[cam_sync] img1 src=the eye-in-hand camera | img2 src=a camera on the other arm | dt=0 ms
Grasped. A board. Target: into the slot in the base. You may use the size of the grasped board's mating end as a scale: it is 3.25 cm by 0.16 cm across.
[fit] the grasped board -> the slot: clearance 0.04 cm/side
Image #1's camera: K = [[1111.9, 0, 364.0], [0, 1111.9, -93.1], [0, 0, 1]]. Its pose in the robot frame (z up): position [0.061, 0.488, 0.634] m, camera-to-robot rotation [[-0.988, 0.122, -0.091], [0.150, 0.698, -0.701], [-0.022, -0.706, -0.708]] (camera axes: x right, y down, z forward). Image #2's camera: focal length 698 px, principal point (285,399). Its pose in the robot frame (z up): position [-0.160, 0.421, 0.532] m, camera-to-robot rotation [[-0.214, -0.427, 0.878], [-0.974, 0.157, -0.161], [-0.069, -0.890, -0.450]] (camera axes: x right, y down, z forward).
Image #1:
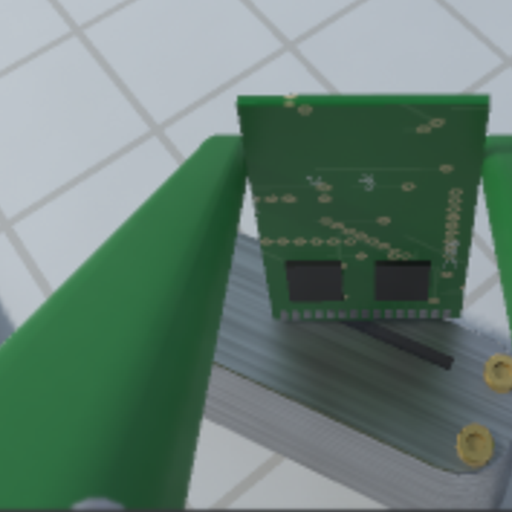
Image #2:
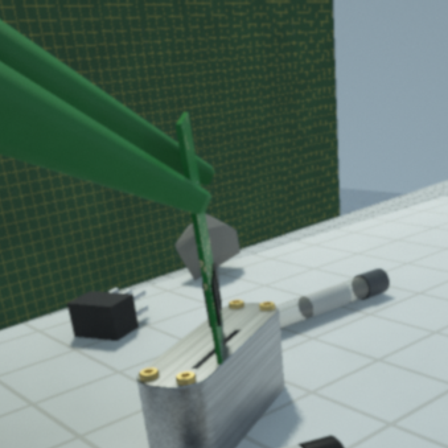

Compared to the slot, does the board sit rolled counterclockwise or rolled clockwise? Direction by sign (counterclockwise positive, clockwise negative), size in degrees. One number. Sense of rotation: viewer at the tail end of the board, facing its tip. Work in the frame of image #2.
25
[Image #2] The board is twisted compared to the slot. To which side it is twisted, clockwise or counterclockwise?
Counterclockwise
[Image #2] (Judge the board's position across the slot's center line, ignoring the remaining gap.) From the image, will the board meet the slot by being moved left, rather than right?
Yes
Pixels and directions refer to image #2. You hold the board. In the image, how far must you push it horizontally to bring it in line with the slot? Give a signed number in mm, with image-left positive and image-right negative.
+1.2 mm
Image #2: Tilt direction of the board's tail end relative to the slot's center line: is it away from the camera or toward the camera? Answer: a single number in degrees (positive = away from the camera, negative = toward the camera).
-1
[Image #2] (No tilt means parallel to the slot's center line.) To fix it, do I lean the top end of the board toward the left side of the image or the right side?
Right side
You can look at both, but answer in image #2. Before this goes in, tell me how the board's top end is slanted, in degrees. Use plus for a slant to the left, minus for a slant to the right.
+3°
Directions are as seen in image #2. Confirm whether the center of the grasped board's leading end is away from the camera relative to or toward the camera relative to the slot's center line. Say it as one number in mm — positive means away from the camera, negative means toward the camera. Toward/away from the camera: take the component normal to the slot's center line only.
-0.8
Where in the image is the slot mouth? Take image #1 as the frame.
(362,325)
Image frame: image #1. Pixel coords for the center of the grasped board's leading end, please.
(366,314)
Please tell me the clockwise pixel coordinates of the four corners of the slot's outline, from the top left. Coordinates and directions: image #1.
(281,282), (454,358), (449,371), (275,294)
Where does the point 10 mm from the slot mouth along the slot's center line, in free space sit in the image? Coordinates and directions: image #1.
(361,299)
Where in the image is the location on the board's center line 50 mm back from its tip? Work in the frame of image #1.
(364,171)
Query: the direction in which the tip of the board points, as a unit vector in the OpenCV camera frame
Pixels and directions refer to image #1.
[0.01, 0.67, 0.74]
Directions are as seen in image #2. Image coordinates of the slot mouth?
(217,348)
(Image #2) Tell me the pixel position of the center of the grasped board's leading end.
(220,344)
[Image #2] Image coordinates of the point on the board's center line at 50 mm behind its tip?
(193,186)
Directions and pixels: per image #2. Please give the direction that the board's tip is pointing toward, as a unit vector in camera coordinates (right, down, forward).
[0.11, 0.88, 0.46]
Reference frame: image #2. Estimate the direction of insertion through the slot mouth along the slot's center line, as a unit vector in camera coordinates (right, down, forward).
[0.07, 0.89, 0.45]
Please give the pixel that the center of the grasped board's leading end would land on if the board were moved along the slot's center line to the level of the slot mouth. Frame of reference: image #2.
(221,348)
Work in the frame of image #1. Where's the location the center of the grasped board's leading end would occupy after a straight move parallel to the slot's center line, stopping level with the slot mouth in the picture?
(367,318)
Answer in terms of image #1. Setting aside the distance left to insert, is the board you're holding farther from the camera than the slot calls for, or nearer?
Farther
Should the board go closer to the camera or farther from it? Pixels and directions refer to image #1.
Closer
